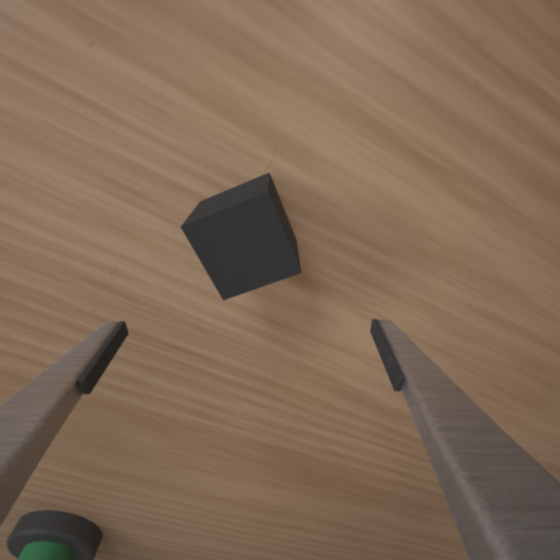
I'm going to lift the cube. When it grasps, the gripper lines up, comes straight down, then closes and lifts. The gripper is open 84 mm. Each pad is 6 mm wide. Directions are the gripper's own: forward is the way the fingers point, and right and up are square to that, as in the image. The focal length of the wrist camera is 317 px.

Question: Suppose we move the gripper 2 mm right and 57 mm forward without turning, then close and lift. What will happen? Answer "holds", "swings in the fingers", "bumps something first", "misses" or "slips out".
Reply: holds
